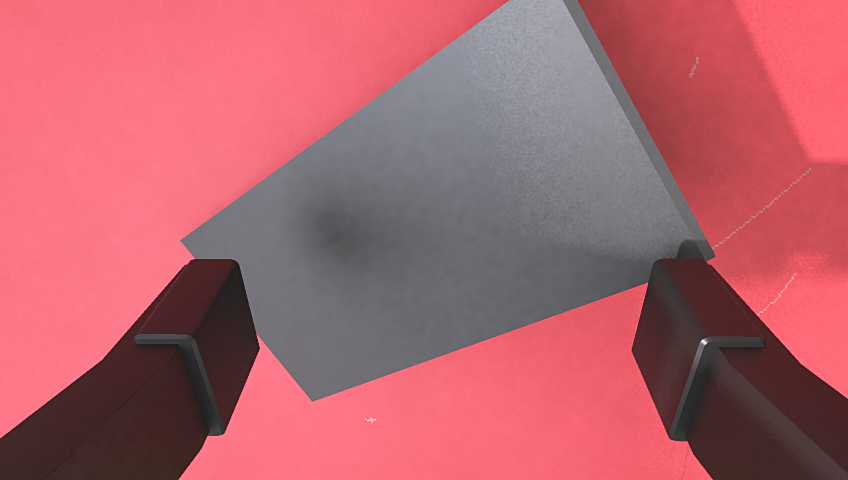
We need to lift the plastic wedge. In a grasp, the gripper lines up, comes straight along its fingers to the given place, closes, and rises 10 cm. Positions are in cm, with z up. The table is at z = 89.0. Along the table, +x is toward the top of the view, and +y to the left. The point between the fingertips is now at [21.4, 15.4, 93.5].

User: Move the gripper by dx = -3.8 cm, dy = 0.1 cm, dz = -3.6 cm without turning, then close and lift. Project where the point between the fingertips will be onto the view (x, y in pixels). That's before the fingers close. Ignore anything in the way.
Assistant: [439, 381]

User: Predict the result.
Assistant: It slips out of the fingers as they lift.

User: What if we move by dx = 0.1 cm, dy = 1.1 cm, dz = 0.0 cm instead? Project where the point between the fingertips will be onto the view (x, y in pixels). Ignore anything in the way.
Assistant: [386, 300]

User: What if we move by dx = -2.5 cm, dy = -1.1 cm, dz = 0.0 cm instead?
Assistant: [496, 420]

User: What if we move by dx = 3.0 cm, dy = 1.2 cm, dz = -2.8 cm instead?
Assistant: [390, 131]

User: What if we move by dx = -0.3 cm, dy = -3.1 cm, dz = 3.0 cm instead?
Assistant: [673, 426]

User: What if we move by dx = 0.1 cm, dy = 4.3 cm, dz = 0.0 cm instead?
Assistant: [220, 299]

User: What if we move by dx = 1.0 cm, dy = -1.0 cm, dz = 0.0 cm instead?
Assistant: [499, 259]
